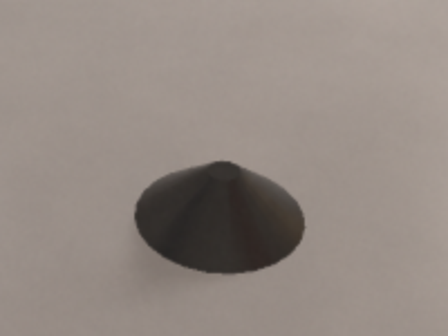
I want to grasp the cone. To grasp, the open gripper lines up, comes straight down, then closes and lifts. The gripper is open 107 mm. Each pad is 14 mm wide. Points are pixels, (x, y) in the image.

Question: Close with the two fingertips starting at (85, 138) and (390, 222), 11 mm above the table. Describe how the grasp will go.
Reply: It slips out of the fingers as they lift.
